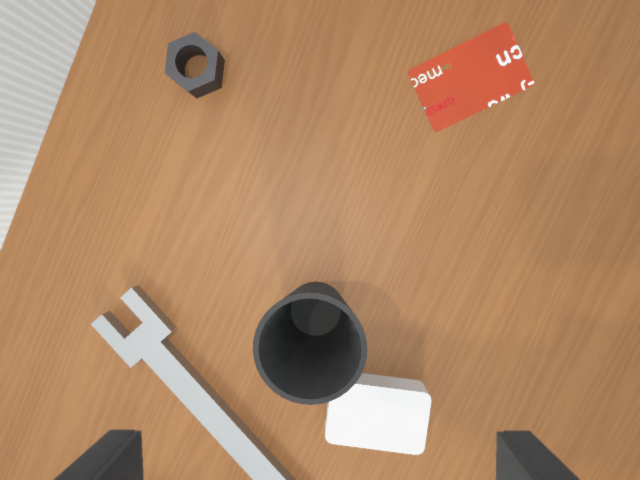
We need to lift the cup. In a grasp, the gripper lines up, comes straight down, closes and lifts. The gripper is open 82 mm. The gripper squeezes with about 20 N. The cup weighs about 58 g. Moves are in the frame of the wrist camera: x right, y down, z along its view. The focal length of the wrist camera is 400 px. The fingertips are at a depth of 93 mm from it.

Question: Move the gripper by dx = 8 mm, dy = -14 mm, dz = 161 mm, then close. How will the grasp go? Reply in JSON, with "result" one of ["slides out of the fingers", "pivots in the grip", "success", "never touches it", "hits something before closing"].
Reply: {"result": "hits something before closing"}

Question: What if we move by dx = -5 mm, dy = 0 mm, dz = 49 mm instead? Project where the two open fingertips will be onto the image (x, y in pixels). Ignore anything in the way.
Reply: (189, 391) and (419, 391)

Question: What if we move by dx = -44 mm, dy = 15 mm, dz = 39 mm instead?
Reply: (62, 446) and (307, 447)

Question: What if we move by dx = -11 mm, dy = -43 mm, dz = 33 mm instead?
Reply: (156, 273) and (415, 271)
